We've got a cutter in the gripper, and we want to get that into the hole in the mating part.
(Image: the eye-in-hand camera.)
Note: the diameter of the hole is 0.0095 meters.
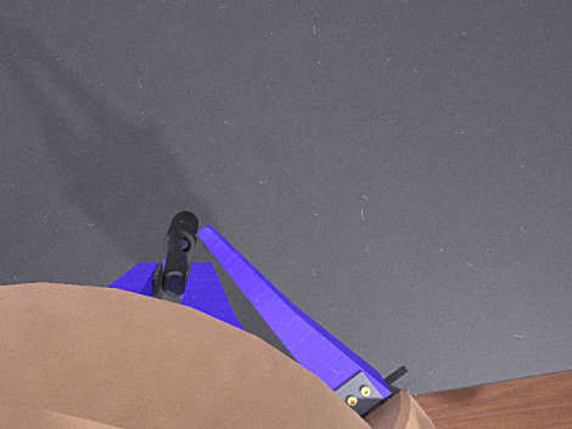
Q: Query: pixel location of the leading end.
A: (179, 239)
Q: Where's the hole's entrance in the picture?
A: (179, 245)
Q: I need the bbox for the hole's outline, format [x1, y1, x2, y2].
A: [169, 236, 188, 255]
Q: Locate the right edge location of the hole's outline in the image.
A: (188, 245)
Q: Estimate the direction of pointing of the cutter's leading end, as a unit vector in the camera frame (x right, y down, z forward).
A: [-0.05, -0.13, 0.99]
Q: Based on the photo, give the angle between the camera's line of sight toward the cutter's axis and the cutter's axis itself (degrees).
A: 12
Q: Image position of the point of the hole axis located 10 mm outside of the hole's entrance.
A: (177, 251)
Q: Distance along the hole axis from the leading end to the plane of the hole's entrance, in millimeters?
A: Can't tell exactly when looking along the axis: roughly 0 to 14 mm. A side view would settle it.
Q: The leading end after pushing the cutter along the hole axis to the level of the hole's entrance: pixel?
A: (179, 239)
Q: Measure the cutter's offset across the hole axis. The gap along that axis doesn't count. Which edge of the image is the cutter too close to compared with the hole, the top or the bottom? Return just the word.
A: top
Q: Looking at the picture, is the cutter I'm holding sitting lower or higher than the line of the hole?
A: higher
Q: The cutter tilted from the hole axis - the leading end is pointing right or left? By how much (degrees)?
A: 3° left
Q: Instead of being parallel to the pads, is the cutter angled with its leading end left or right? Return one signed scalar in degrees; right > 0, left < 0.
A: -4
